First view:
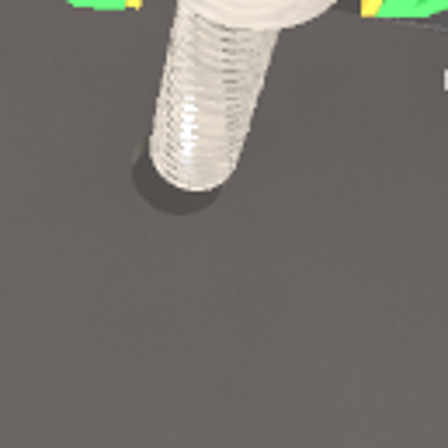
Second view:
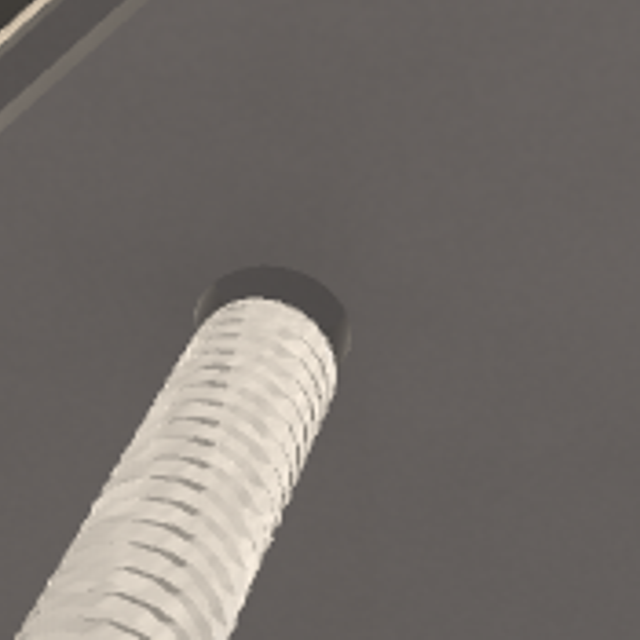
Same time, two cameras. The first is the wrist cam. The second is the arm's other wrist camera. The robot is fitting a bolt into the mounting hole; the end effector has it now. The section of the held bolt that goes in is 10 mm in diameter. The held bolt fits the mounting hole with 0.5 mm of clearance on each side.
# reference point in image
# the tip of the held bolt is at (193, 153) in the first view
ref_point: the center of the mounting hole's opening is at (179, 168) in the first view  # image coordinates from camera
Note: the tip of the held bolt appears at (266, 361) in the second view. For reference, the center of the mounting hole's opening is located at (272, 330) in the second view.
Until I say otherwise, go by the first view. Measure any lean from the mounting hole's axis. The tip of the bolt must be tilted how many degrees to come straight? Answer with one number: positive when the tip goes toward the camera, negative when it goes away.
-9.6°
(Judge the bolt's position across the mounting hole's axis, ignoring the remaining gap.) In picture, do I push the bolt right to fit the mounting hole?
No
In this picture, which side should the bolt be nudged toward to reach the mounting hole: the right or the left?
It should be nudged toward the left.
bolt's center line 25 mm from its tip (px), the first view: (228, 14)
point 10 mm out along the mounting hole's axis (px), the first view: (187, 135)
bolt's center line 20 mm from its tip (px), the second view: (146, 597)
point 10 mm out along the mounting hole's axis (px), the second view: (240, 444)
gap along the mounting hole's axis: 4 mm
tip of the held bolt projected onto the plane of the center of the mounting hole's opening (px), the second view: (278, 316)
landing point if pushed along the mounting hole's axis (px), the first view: (189, 166)
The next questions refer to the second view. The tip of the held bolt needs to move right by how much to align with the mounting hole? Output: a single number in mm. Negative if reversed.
0
